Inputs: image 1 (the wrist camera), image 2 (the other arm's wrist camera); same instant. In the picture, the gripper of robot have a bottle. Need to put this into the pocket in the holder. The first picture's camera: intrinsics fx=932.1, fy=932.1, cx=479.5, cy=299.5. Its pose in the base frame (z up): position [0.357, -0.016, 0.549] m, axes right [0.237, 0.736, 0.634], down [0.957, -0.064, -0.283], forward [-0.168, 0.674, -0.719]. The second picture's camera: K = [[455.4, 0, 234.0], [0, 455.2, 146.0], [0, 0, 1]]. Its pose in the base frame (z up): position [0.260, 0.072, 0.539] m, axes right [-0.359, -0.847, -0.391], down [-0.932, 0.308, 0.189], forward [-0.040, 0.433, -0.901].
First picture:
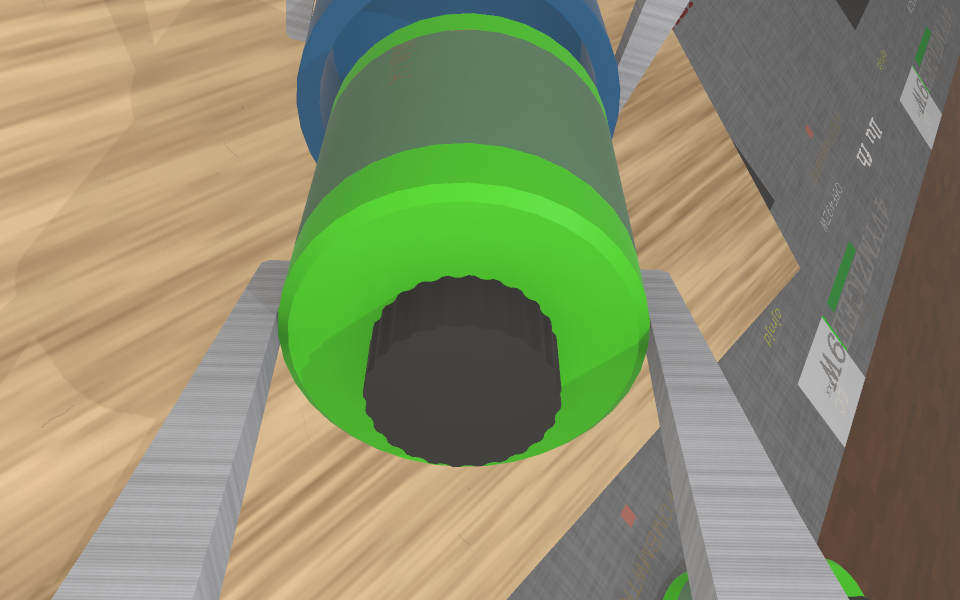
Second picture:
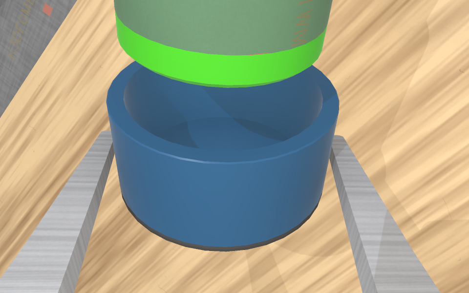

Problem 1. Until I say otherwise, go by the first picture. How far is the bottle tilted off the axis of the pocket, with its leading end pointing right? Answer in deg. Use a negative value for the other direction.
2
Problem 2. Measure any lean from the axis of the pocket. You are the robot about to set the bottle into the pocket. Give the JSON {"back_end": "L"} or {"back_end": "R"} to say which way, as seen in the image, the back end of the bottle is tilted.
{"back_end": "L"}
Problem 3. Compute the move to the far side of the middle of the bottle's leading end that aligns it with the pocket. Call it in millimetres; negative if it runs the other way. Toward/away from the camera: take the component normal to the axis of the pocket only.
2.1
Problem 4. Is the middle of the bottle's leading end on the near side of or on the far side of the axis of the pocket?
Near side
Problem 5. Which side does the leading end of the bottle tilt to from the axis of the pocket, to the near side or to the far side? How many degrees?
Far side, 1°
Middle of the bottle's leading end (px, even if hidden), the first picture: (468, 144)
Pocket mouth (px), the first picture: (459, 110)
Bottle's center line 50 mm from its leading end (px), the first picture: (465, 279)
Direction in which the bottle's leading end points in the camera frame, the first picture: [0.00, -0.62, 0.78]
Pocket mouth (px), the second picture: (223, 89)
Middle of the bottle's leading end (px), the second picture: (220, 38)
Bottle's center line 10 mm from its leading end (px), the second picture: (222, 7)
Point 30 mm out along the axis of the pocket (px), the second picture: (225, 3)
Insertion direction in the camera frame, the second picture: [-0.03, 0.79, 0.61]
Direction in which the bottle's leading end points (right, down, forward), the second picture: [-0.07, 0.78, 0.62]
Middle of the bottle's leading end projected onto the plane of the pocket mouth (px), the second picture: (220, 93)
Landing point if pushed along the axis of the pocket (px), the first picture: (466, 102)
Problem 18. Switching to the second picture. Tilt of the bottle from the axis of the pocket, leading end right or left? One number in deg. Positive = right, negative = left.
-2
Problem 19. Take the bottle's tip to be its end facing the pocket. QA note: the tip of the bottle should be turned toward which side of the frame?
Right
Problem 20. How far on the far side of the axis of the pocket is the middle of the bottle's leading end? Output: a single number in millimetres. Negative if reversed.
-2.5
